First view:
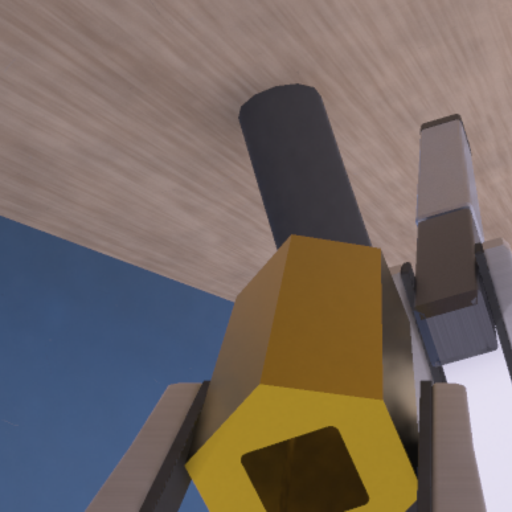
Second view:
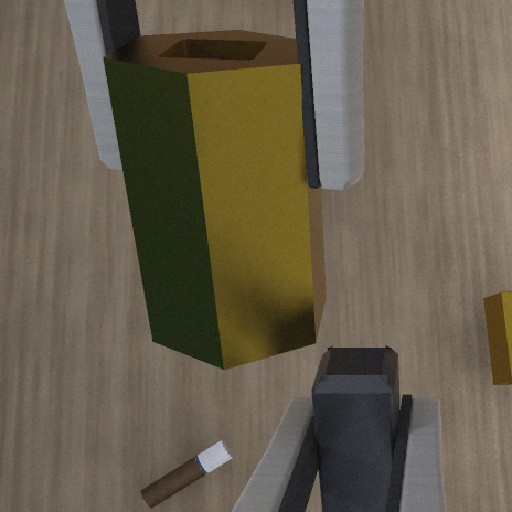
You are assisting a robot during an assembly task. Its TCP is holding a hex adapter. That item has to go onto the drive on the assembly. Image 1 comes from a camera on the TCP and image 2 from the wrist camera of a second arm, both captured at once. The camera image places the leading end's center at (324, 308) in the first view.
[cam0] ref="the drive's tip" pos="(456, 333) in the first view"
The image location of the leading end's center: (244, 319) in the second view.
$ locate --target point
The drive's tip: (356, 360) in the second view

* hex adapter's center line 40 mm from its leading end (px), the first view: (309, 450)
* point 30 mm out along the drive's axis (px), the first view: (461, 423)
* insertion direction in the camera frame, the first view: [-0.02, -0.29, 0.96]
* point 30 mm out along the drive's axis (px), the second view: (345, 179)
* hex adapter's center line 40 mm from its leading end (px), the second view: (220, 90)
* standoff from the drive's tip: 1.4 mm
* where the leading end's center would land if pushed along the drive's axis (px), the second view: (245, 326)
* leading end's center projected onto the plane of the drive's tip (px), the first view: (325, 305)

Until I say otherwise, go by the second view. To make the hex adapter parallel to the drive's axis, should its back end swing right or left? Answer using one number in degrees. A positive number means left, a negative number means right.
1.2

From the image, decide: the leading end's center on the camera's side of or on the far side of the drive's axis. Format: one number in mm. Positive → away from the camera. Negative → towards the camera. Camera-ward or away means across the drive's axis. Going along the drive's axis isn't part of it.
16.3

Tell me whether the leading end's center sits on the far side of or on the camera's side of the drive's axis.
far side

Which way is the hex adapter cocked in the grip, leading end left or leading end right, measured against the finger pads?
left

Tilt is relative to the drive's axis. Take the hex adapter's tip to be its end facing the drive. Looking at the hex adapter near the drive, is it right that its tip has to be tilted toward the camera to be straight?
Yes

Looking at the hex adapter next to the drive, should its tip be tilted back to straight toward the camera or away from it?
Its tip should be tilted back toward the camera.

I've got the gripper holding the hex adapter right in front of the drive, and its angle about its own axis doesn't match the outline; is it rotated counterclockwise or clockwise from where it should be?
It's rotated 1.8° counterclockwise from where it should be.

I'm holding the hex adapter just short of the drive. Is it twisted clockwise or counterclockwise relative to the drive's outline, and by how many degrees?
Counterclockwise, 1.8 degrees.
